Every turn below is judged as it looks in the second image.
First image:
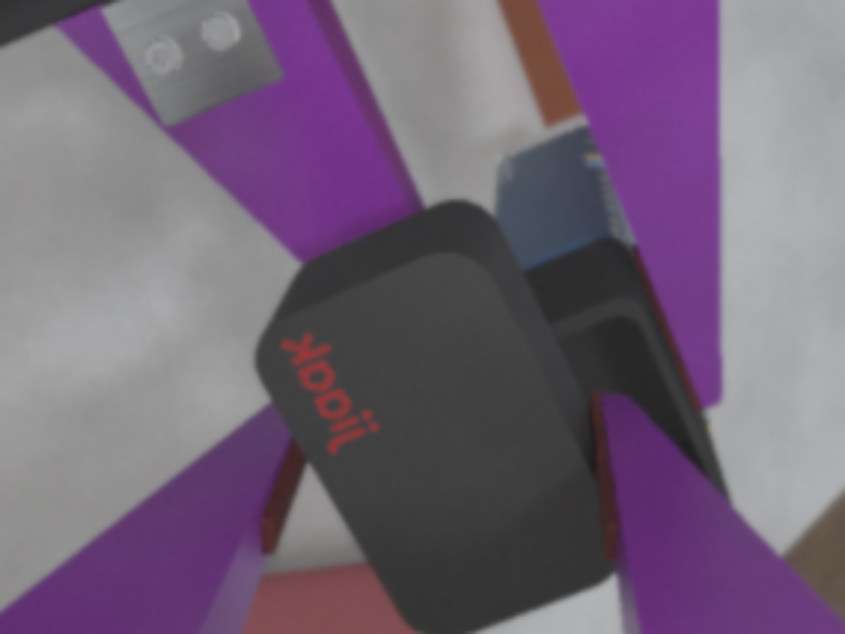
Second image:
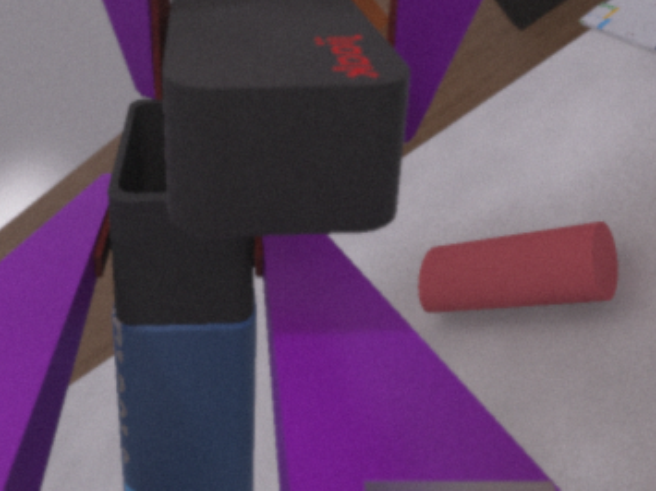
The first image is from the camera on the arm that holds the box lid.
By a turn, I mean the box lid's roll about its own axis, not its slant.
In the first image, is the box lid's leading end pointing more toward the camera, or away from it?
Away
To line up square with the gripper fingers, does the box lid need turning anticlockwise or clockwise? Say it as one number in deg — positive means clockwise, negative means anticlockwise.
26
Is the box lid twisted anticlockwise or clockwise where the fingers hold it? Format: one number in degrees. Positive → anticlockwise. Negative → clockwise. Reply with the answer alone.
26
